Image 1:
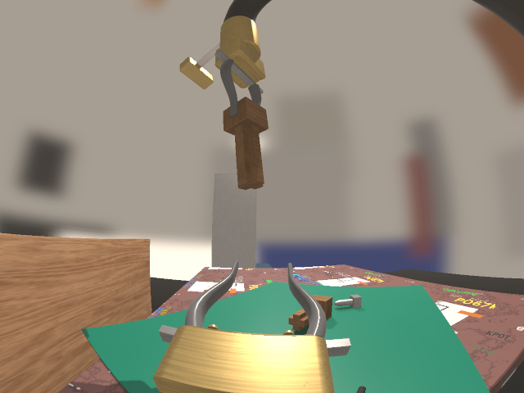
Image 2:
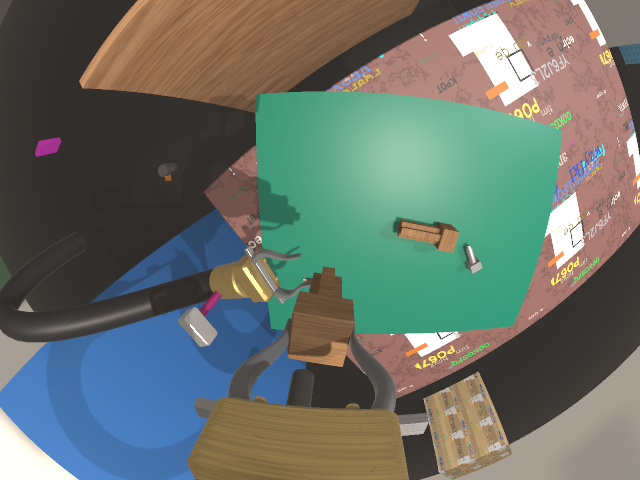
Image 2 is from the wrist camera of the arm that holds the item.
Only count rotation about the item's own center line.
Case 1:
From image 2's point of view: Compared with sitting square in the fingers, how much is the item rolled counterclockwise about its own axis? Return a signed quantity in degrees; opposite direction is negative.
-8
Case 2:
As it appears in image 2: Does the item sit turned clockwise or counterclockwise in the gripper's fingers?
clockwise
